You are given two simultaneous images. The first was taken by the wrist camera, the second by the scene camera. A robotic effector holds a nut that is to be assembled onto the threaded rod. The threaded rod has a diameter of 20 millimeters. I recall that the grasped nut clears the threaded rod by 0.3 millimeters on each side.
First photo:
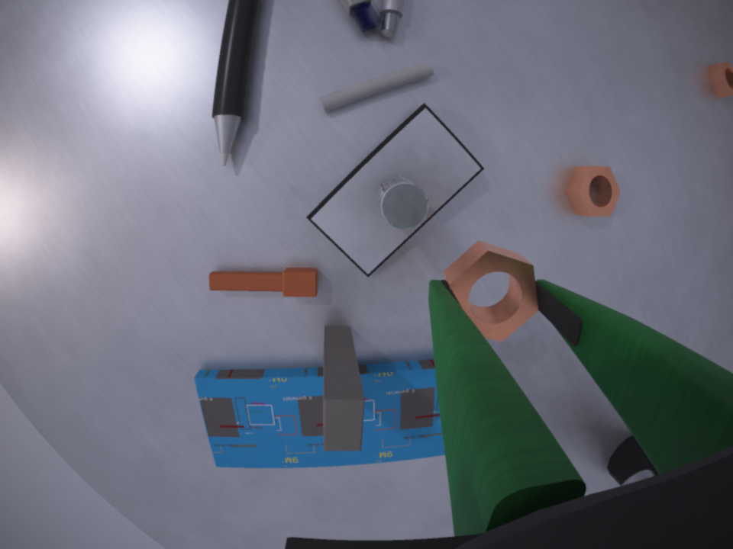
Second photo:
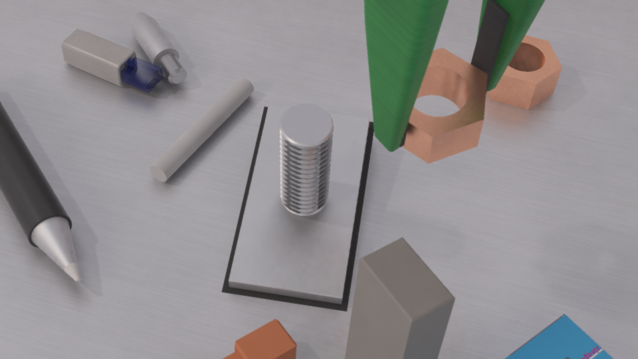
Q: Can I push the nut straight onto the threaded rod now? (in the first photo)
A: No. Swing the nut's back end 4 degrees right, pivoting on its leading end. Move the nut 33.1 mm left and 29.6 mm up in the image. Then guide it straight on.

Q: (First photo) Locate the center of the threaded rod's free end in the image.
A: (404, 206)

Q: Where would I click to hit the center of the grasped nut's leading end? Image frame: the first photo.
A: (485, 283)

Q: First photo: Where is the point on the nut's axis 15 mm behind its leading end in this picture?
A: (494, 296)

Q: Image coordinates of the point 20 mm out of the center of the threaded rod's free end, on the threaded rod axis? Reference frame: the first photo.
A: (410, 213)

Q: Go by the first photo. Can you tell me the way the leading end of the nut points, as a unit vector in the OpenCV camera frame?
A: [0.07, -0.30, 0.95]

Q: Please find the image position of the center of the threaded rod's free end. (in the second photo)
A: (306, 123)

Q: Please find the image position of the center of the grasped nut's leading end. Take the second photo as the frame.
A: (433, 119)

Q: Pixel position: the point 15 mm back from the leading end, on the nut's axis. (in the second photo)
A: (437, 94)

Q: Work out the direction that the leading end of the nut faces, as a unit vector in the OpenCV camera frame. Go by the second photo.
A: [0.02, 0.50, 0.87]

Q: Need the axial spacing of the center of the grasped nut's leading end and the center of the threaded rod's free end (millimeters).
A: 9.3 mm

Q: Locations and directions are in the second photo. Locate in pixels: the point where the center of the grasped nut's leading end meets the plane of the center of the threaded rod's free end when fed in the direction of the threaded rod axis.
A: (429, 134)

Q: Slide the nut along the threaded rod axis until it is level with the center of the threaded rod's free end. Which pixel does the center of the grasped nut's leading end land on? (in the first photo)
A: (479, 276)

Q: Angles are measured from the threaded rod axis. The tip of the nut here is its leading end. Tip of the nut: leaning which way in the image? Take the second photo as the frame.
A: Right

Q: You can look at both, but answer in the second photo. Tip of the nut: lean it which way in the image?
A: Left
